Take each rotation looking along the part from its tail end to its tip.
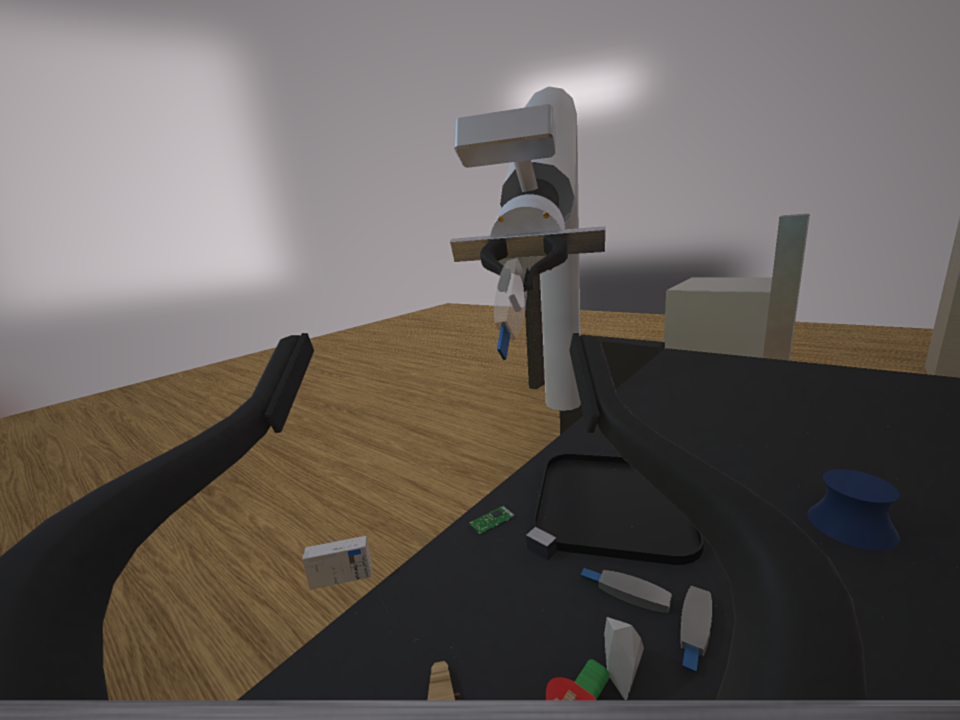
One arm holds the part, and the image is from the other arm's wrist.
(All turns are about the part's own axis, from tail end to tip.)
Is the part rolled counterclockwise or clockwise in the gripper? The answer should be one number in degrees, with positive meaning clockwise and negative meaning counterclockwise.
+14

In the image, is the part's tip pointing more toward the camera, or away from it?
Toward
